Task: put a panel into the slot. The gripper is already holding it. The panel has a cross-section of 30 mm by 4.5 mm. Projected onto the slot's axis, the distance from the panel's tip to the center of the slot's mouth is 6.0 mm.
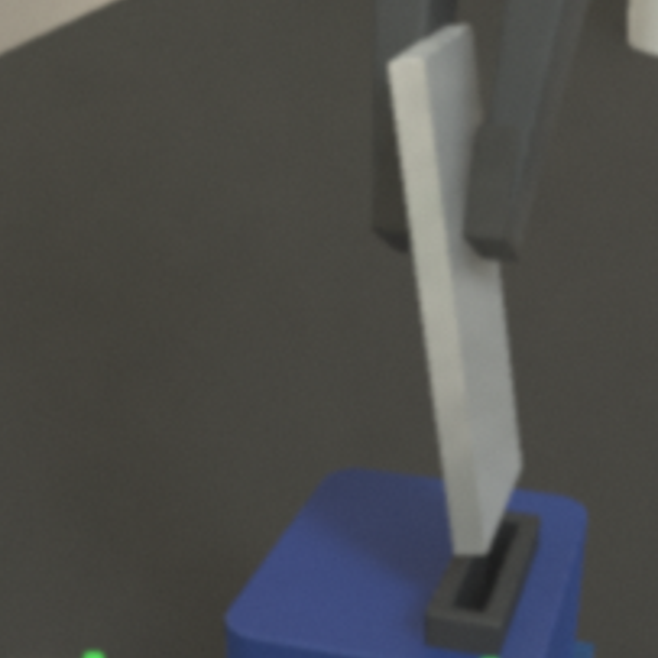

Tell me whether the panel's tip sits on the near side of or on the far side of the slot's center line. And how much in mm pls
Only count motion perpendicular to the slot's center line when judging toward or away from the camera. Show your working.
Tip at [489, 509], slot at [487, 559]
Gap along the axis ≈ 6.0 mm
Pushed straight in, it lands at [487, 544]
Its miss has a component of 15.8 px to the far side
Scale that way ≈ 3.04 px/mm
Offset = 15.8 / 3.04 = 5.2 mm
Final answer: far side, 5.2 mm
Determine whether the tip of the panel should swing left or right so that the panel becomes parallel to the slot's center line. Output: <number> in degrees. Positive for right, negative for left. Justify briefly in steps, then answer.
Tip at [489, 509]
50 mm back along its center line: [450, 188]
If it were straight, that would be at [510, 186]
The difference has a component of 59.8 px left
At about 7.21 px/mm, that's 59.8 / 7.21 = 8.3 mm
Its rear end leans asin(8.3 / 50) = 10° that way, so its tip points right
Final answer: -10
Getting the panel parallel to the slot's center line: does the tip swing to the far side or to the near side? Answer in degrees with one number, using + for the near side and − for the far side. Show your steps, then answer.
If it were straight, the panel would be seen about 64° from end-on
It's seen about 65° from end-on
Its rear end leans 65 - 64 = 1° to the far side, so its tip points to the near side
Final answer: -1
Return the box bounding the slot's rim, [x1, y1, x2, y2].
[449, 515, 520, 610]
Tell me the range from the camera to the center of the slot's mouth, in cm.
21.7 cm
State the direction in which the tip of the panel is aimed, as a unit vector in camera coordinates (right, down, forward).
[0.16, 0.92, 0.37]
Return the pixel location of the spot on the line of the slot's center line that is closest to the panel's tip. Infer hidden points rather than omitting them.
[489, 524]
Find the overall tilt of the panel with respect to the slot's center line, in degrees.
10 deg
